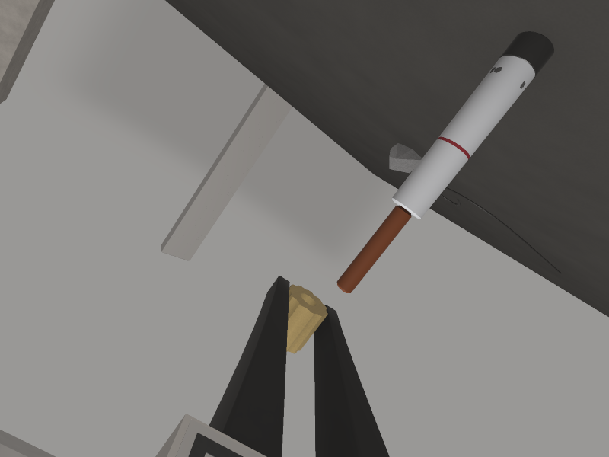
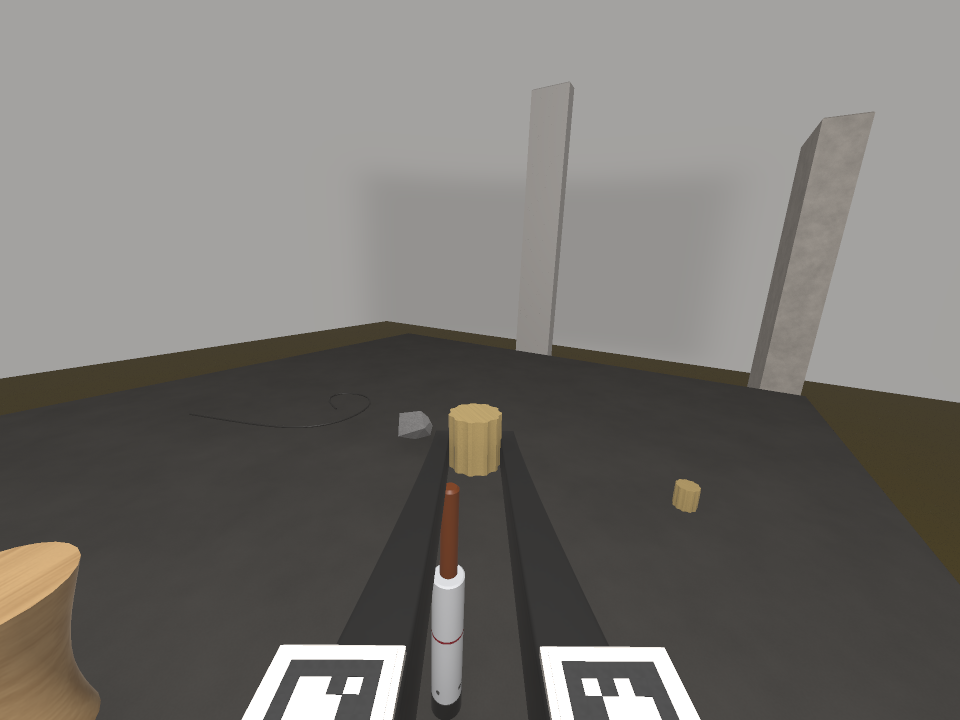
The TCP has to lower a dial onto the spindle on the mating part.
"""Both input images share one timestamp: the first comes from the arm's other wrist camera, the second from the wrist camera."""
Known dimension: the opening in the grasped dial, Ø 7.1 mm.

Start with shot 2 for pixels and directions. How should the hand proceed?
Move the dial 8 mm to the left and 2 mm further from the camera. Then guide it straight on.
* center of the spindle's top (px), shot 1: (342, 288)
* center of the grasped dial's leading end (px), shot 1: (308, 299)
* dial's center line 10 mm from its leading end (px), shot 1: (293, 319)
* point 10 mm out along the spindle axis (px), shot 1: (327, 308)
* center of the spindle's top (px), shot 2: (450, 486)
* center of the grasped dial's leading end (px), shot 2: (474, 462)
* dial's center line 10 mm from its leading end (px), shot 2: (475, 435)
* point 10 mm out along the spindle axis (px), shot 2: (450, 461)
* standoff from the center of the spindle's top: 11 mm
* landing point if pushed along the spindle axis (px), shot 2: (473, 489)
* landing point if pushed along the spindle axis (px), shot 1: (325, 278)
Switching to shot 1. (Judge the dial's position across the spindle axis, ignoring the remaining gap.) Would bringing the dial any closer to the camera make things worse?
Yes
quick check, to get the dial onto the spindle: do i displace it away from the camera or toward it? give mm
away from the camera, 4 mm
